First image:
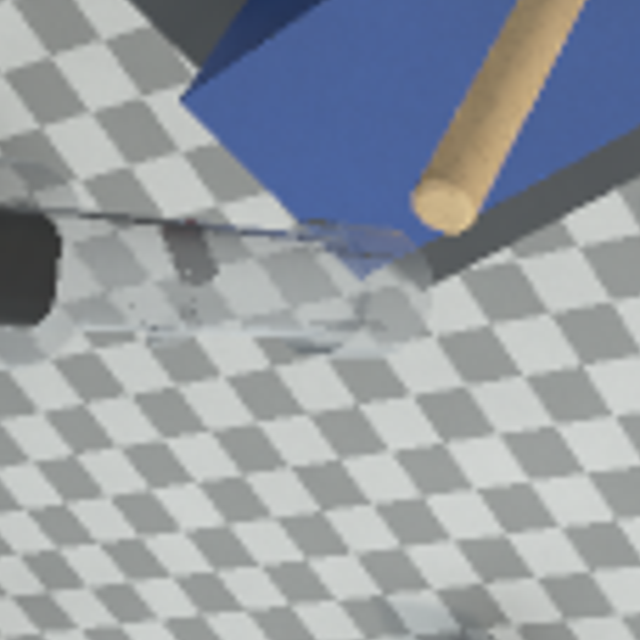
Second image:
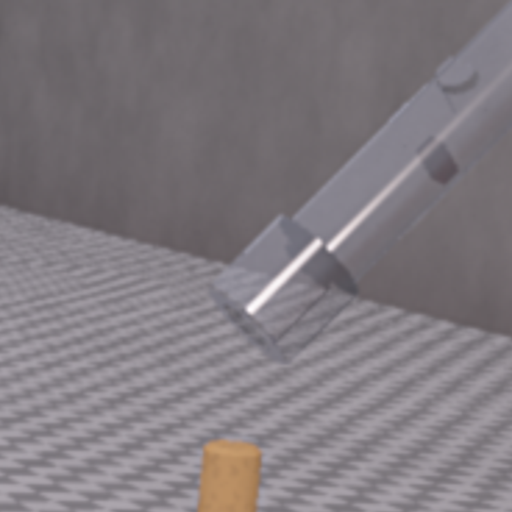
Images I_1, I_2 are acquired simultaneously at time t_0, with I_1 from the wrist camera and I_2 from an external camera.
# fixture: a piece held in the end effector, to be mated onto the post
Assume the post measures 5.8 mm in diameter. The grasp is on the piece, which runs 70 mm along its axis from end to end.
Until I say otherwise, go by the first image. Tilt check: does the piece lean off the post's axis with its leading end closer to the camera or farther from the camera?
Farther
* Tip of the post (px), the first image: (440,210)
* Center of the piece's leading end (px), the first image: (378,292)
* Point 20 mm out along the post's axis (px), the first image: (357,367)
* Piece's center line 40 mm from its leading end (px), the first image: (75,269)
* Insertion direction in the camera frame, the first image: [0.36, -0.67, 0.64]
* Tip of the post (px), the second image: (233,444)
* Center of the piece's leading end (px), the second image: (246,327)
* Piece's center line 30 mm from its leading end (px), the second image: (462,112)
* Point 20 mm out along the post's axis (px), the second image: (251,241)
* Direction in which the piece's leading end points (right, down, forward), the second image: [-0.71, 0.70, -0.04]
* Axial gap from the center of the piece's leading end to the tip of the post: 11.5 mm
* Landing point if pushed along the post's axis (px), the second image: (236,442)
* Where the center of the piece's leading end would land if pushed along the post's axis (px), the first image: (425,205)
